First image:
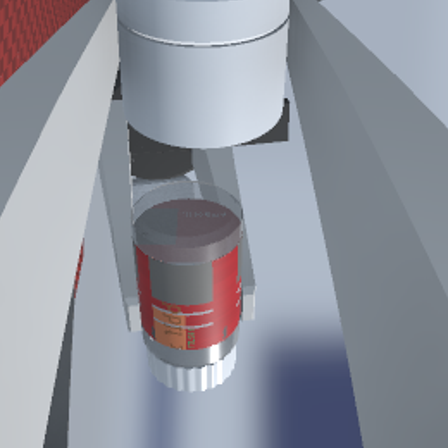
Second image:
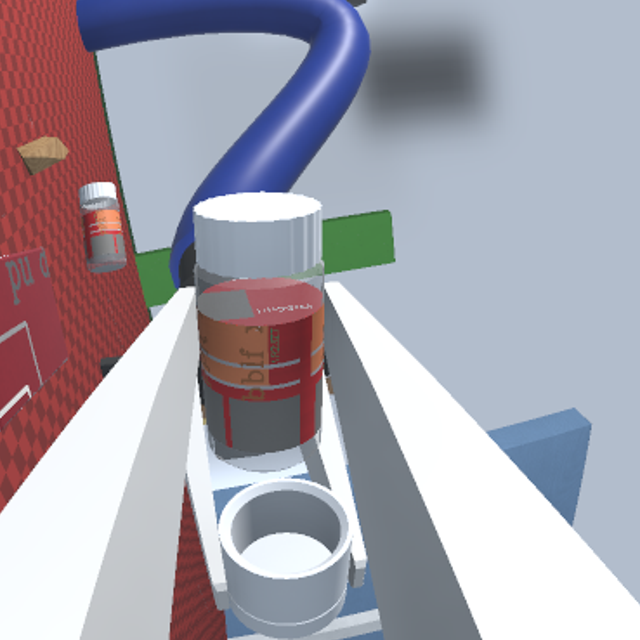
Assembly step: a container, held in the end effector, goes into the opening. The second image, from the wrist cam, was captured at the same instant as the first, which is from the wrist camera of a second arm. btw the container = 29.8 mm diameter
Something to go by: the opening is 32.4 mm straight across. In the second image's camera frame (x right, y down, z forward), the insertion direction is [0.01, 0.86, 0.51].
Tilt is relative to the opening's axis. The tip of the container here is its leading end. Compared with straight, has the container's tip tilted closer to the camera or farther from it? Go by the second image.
Closer to the camera.
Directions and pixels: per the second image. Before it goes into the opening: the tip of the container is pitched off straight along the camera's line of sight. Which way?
Toward the lens
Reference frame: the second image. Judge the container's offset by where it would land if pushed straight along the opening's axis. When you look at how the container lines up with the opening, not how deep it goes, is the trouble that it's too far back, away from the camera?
Yes
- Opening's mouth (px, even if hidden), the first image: (202, 103)
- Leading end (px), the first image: (186, 206)
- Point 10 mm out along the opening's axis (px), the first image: (202, 137)
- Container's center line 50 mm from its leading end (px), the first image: (190, 333)
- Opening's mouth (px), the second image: (285, 524)
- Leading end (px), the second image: (265, 441)
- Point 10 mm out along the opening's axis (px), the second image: (285, 501)
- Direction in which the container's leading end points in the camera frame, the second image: [0.01, 0.90, 0.43]
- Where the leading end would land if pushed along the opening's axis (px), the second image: (268, 513)
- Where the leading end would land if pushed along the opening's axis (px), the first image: (184, 115)
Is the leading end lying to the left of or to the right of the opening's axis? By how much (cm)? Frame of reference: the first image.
Left, 0.4 cm
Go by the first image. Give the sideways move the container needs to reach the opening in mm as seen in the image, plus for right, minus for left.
+4 mm
